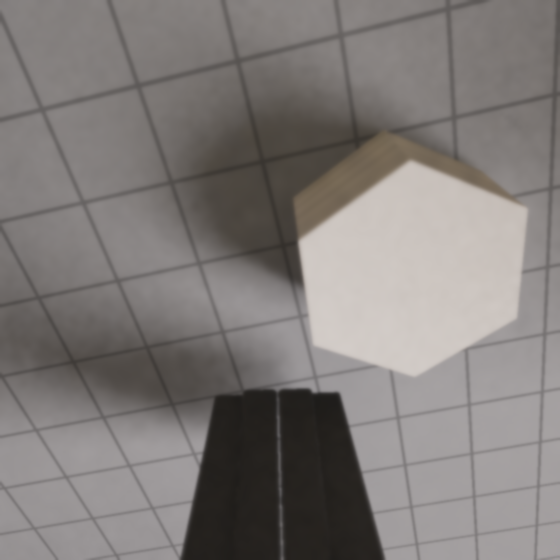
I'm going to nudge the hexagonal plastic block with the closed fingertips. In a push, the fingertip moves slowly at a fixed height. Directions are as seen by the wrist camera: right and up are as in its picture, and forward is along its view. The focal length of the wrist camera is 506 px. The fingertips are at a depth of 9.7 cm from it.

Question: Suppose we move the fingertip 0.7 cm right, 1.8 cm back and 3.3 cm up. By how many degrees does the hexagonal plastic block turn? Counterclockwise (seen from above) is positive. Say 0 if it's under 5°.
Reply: -21

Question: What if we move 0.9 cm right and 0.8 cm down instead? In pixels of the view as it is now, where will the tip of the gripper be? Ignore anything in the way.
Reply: (326, 473)

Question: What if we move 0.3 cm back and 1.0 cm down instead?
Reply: (278, 490)
